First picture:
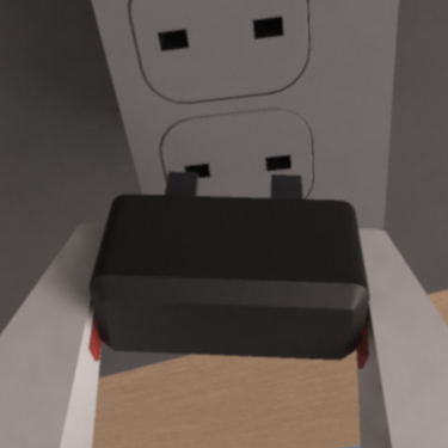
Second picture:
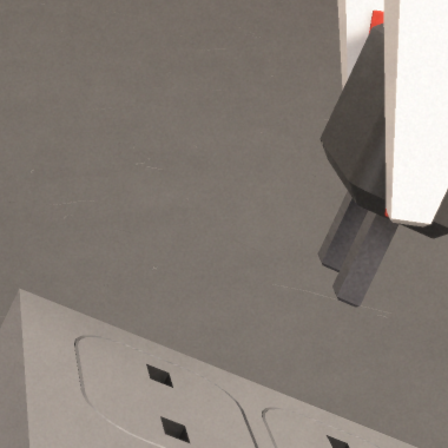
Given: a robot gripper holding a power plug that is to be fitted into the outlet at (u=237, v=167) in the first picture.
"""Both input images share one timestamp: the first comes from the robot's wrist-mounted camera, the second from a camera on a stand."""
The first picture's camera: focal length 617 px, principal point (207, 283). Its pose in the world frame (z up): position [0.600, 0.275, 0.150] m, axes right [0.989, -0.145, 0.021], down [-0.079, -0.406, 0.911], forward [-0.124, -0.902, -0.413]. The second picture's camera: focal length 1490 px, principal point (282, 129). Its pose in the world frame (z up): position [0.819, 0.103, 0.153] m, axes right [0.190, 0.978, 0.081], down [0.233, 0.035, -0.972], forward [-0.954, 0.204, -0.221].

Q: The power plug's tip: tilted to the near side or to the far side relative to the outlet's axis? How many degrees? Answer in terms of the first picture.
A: 1 deg to the near side

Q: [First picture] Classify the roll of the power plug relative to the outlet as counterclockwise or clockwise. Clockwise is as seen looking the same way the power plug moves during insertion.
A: Clockwise

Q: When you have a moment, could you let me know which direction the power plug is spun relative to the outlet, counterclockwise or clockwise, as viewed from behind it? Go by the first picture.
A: Clockwise

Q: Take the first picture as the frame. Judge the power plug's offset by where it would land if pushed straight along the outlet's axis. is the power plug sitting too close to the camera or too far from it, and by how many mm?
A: too close to the camera, 16.5 mm

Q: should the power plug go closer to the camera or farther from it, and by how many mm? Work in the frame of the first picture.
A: farther from the camera, 16.5 mm

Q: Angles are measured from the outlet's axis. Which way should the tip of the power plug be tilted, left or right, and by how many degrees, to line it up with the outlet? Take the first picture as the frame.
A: Left, 2 degrees

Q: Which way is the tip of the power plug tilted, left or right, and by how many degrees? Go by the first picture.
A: Right, 2 degrees
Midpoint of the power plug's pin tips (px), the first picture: (234, 179)
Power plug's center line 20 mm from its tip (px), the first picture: (231, 240)
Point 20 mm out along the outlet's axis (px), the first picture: (237, 212)
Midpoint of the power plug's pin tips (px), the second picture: (336, 281)
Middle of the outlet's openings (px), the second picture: (167, 401)
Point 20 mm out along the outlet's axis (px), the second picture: (219, 296)
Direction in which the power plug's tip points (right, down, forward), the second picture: [-0.42, 0.90, 0.11]
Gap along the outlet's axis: 30.2 mm
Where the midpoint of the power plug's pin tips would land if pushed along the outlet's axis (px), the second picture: (255, 438)
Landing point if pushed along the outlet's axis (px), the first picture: (234, 111)
